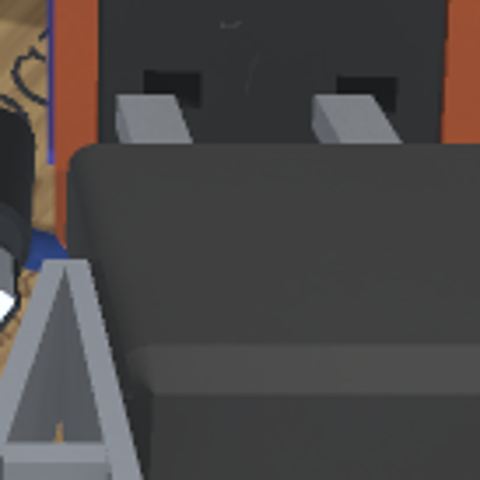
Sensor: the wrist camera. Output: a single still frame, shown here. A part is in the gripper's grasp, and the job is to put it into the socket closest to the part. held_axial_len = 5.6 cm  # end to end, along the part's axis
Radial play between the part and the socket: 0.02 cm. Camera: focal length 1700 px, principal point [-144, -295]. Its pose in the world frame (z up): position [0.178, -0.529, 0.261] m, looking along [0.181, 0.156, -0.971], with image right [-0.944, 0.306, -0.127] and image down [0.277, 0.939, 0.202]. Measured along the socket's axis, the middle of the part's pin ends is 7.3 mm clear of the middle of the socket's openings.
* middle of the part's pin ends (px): [242, 108]
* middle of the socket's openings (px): [268, 92]
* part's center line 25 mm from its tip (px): [298, 230]
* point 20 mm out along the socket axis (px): [289, 173]
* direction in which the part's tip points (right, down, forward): [0.00, -0.25, 0.97]
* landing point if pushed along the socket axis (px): [236, 81]
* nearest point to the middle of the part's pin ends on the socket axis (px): [275, 119]
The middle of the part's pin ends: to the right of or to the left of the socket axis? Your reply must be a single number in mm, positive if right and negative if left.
-3
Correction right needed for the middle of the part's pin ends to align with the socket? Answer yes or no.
yes
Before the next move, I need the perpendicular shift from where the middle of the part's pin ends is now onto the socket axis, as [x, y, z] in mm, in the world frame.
[-3.2, 2.2, 0.0]
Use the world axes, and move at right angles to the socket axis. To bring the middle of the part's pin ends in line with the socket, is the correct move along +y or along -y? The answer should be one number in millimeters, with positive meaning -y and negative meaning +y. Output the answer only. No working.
-2
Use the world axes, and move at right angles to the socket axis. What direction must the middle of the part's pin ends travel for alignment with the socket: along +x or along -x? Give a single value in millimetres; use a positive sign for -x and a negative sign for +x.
+3
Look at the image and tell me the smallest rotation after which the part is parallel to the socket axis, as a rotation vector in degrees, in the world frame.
[5, 6, 0]
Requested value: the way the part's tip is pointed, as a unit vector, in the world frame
[0.11, -0.08, -0.99]
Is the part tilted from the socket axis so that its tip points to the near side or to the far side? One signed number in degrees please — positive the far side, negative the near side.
-4
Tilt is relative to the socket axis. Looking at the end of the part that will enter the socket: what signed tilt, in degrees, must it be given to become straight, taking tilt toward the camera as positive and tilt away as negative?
-4°
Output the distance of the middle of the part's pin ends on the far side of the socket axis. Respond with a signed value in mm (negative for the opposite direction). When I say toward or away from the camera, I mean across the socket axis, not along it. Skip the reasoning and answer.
-2
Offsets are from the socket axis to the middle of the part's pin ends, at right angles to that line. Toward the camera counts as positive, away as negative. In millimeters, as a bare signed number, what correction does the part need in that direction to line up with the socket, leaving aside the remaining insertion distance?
-2
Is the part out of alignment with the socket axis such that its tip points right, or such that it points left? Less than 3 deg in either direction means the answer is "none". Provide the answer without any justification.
left
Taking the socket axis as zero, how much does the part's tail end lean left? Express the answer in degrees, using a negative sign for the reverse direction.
-6
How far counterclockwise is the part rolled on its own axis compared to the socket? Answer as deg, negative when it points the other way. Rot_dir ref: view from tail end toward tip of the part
-2
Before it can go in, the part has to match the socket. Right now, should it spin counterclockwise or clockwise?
counterclockwise
